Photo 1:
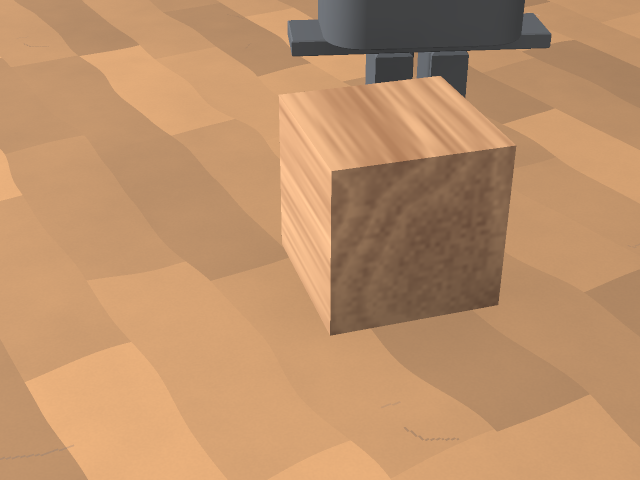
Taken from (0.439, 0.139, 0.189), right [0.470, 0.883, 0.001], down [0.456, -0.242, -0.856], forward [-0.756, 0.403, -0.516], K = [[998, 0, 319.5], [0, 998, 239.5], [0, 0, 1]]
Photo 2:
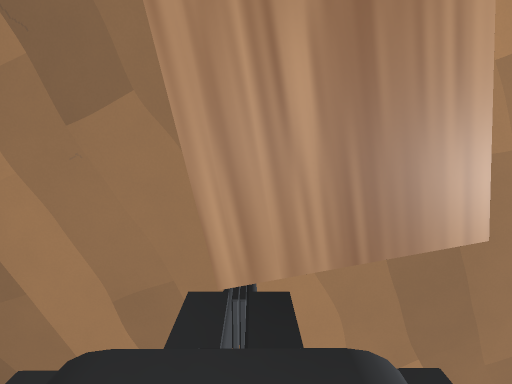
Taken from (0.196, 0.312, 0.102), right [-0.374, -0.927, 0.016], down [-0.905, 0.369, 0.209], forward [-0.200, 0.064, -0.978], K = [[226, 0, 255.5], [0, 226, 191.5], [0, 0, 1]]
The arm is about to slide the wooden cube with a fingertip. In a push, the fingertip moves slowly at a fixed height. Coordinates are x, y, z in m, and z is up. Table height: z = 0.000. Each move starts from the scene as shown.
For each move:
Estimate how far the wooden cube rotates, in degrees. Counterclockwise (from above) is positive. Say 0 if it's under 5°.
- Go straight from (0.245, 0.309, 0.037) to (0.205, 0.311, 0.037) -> 13
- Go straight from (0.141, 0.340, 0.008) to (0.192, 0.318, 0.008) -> -23
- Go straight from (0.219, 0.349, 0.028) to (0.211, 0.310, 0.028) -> -18
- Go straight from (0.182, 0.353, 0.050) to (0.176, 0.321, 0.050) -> 14
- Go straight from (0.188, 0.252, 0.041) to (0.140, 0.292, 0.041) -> -26
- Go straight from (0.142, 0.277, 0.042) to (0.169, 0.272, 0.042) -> 22
